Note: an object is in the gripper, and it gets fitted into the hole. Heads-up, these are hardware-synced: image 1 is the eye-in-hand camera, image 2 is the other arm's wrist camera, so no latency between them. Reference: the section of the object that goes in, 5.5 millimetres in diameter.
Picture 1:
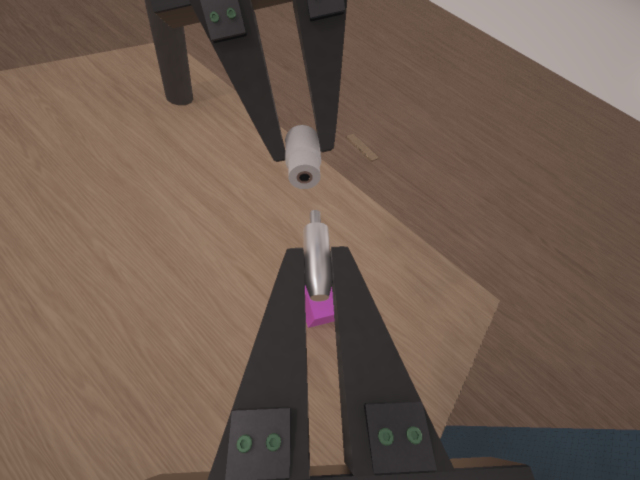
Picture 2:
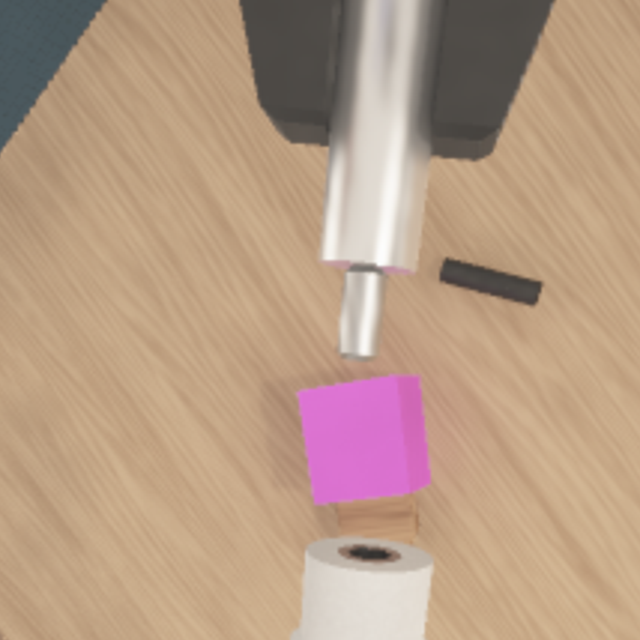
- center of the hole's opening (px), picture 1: (304, 177)
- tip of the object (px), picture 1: (314, 212)
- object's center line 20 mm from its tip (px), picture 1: (316, 245)
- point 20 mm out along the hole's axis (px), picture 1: (306, 204)
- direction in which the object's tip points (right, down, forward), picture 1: [-0.04, -0.85, 0.53]
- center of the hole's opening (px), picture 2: (369, 553)
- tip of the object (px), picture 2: (357, 360)
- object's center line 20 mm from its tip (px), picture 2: (376, 185)
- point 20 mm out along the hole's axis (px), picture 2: (383, 405)
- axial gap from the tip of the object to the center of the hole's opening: 25 mm
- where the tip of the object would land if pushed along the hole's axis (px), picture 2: (341, 549)
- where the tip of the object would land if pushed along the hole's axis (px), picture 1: (311, 178)

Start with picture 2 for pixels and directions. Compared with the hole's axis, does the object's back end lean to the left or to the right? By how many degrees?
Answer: right, 2 degrees

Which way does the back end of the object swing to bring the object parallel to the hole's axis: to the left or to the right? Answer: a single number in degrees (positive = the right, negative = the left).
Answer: -2

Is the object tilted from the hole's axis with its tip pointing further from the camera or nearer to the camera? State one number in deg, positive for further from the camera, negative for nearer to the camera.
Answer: -2

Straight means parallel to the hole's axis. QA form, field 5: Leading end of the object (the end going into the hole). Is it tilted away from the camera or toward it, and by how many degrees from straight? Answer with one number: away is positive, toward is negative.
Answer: -2°

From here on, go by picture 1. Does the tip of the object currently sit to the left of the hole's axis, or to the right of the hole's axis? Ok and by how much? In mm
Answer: right, 4 mm

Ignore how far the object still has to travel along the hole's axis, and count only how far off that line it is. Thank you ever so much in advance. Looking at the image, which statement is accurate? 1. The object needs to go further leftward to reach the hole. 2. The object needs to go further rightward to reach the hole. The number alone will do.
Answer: 1
